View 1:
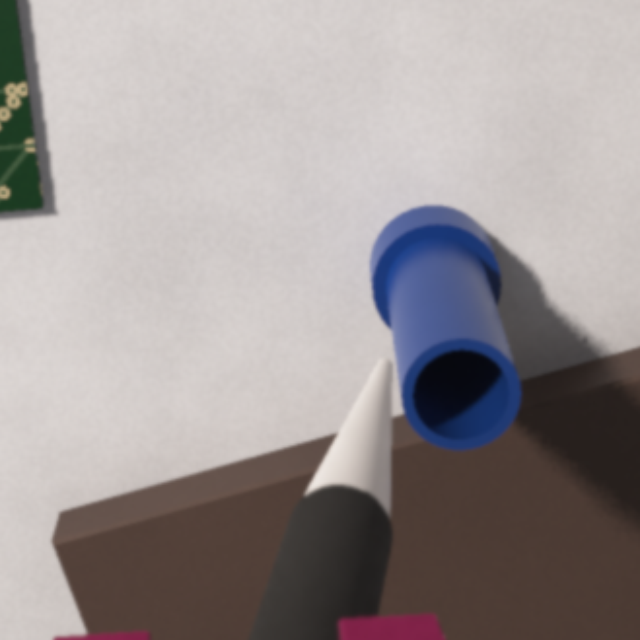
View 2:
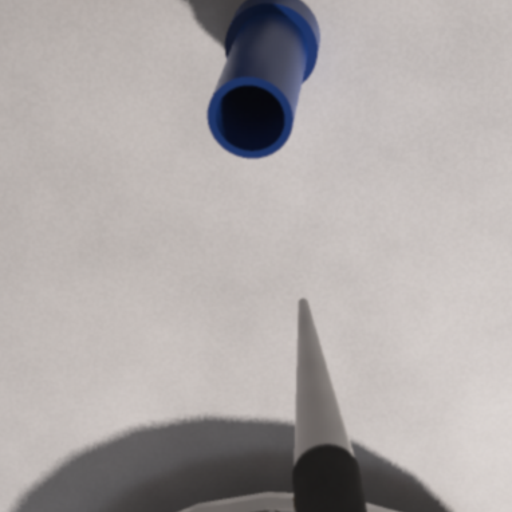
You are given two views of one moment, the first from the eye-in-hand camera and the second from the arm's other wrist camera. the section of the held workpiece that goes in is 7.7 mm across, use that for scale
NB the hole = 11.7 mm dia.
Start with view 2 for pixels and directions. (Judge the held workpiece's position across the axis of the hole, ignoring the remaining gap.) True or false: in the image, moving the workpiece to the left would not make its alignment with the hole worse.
True
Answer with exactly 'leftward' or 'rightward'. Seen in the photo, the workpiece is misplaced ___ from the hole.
rightward
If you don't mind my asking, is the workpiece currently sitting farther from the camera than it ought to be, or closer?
farther
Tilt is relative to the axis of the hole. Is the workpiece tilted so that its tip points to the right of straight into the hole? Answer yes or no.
no
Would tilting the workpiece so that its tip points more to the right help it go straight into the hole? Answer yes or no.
yes
